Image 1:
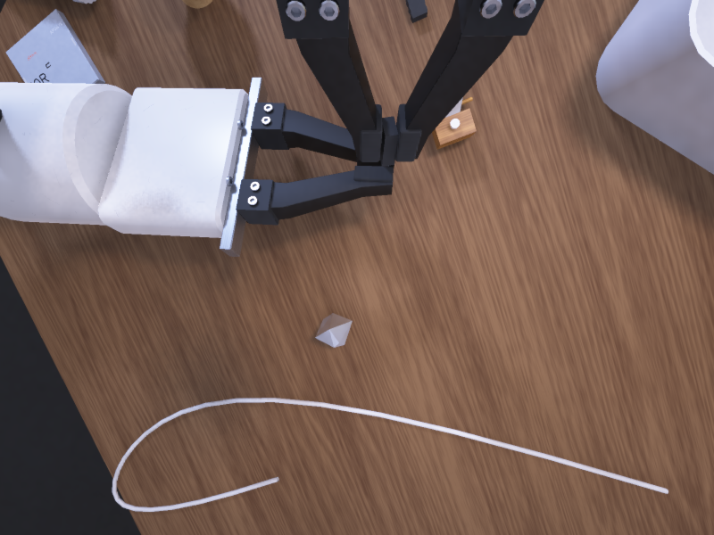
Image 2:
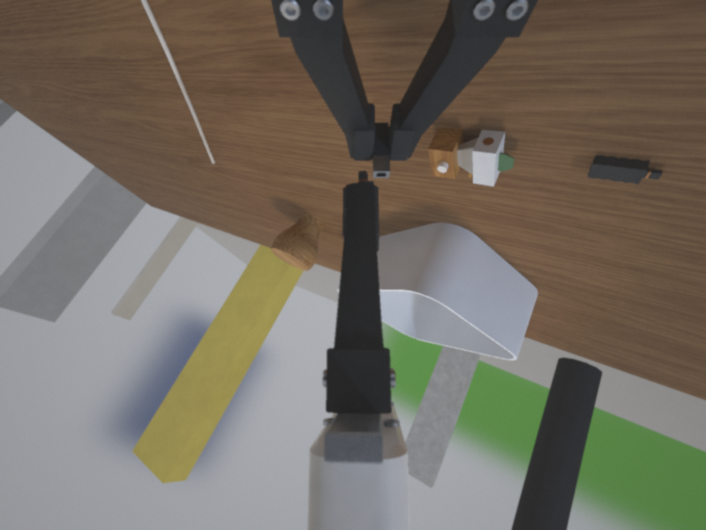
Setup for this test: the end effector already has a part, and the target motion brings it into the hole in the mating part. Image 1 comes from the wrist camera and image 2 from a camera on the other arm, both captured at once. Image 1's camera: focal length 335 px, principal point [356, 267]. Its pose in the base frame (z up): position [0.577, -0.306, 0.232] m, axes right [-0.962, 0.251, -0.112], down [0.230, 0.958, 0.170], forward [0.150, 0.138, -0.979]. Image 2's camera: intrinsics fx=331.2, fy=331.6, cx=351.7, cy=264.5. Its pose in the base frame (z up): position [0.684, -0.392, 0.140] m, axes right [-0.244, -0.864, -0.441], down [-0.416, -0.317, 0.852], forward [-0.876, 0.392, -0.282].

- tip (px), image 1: [385, 163]
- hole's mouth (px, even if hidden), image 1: [390, 149]
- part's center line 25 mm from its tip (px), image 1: [389, 128]
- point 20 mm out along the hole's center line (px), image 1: [394, 121]
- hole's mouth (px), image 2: [381, 174]
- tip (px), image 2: [362, 172]
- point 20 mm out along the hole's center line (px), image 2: [382, 218]
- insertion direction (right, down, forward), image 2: [0.00, -0.97, 0.24]
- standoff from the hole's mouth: 0.2 mm
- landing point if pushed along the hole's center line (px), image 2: [362, 172]
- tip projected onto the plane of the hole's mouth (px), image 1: [385, 164]
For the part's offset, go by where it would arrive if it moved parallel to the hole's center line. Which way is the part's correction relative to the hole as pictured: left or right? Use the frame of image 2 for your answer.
Right
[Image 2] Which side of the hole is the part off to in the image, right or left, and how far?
Left, 7.9 mm
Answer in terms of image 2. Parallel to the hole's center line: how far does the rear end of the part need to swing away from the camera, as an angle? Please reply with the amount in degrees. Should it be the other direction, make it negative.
0
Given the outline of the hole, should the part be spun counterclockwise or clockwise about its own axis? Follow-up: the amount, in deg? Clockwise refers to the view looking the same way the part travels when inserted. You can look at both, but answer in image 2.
Hard to tell from this view: probably between 33 degrees clockwise and 4 degrees clockwise. A closer look or another angle would help.
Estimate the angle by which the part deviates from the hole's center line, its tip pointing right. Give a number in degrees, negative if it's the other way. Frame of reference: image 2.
0
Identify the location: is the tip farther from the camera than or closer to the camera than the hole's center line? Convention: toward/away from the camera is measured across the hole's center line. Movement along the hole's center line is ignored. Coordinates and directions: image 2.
closer
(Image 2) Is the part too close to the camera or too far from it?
Too close
